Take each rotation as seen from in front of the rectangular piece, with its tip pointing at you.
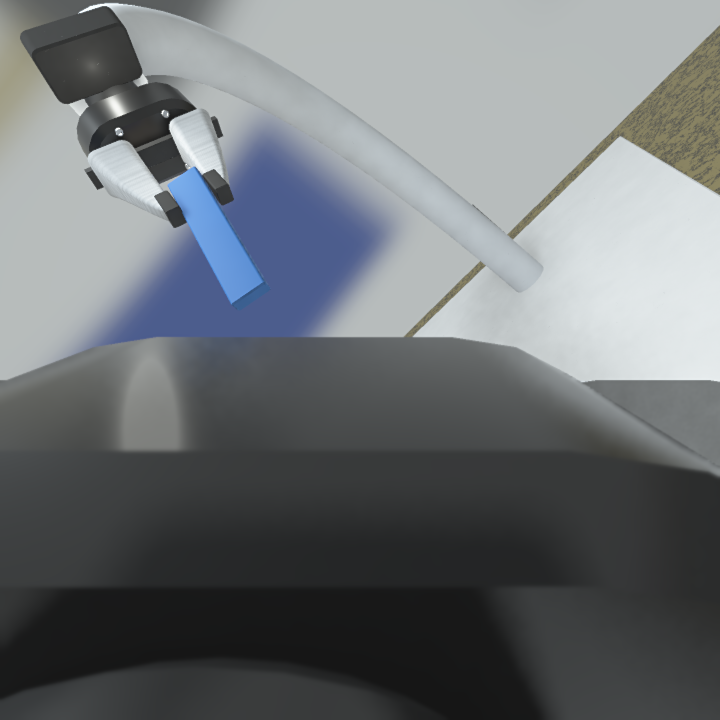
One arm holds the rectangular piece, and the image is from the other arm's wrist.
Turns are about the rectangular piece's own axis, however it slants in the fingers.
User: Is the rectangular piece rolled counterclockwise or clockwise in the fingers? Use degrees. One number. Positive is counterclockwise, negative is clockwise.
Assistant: 16
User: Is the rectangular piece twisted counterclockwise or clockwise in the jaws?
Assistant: Counterclockwise
